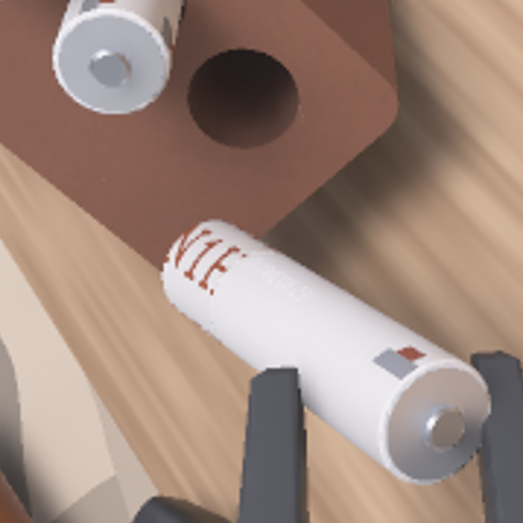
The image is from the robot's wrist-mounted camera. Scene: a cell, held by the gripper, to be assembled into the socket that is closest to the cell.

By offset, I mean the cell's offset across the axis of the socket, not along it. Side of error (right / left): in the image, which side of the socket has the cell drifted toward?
Left
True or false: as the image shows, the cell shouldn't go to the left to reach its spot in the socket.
True
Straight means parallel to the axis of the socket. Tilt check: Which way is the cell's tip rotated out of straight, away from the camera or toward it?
The tip is rotated 18° away from the camera.
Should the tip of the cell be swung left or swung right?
It should be swung right.
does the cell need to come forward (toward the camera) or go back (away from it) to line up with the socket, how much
forward, 16.2 mm
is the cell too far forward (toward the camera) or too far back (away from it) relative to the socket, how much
too far back, 16.2 mm
